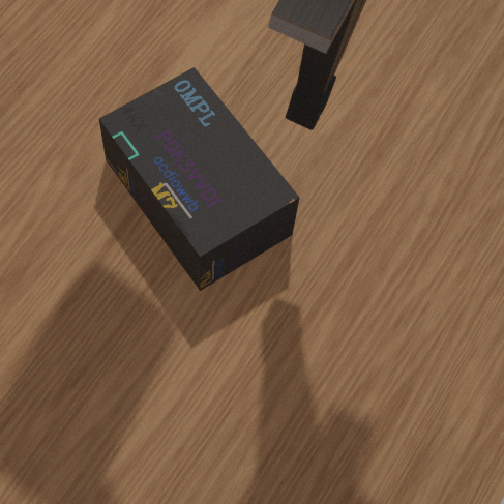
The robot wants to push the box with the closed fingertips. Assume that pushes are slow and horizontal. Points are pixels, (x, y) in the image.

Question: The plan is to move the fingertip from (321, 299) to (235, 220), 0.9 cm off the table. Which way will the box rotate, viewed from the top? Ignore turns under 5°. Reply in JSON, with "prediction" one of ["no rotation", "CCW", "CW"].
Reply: {"prediction": "no rotation"}
